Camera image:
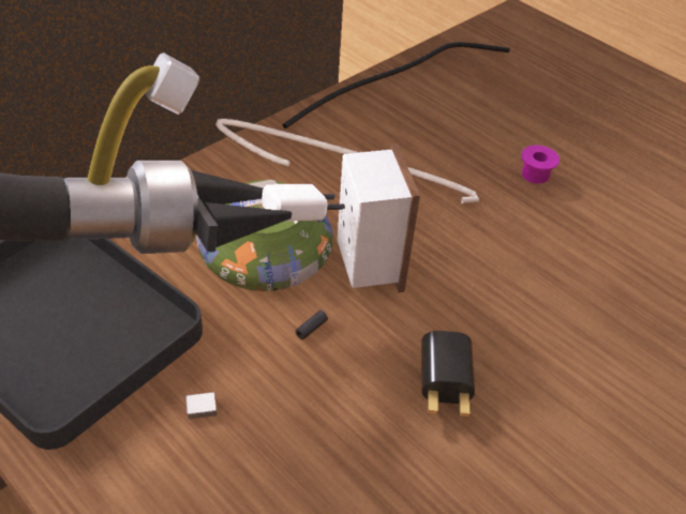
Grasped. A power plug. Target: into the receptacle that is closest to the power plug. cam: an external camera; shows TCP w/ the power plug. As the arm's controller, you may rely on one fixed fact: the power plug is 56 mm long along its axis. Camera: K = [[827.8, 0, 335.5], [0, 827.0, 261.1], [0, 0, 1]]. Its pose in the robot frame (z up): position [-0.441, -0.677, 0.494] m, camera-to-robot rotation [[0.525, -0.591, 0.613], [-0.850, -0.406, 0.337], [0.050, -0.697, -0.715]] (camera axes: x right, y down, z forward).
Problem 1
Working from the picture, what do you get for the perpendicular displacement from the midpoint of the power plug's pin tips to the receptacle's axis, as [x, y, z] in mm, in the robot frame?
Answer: [0.7, 0.7, -0.6]
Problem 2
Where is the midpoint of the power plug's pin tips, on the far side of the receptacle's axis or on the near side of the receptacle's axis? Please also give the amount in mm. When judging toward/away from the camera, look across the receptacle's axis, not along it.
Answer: Can't tell exactly from this view: probably between 9.0 mm to the near side and 8.0 mm to the far side. I'd look again from closer, or from another side.
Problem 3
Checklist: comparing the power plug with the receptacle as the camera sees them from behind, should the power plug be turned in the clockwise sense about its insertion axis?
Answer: Yes
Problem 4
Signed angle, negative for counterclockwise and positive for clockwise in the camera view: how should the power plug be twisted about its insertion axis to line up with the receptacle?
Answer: 17.0°
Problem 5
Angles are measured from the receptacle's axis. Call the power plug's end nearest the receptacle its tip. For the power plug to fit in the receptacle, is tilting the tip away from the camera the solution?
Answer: No
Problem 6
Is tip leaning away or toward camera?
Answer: away
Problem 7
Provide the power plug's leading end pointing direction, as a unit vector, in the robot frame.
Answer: [0.76, -0.60, -0.22]
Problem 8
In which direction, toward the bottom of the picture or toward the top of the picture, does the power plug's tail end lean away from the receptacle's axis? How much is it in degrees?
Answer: up, 4.4°
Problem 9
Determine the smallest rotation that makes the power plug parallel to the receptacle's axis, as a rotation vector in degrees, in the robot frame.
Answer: [-9, -9, -7]
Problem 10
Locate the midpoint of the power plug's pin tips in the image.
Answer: [339, 201]
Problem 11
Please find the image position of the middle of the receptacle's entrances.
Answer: [348, 200]
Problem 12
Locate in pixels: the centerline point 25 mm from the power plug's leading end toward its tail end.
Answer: [308, 202]
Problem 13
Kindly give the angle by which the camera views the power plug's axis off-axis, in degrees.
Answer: 64.6°
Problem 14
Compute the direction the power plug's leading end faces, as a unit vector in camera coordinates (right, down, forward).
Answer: [0.90, -0.05, 0.42]
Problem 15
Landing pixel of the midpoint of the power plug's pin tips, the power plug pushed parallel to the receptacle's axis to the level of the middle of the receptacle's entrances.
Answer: [349, 200]
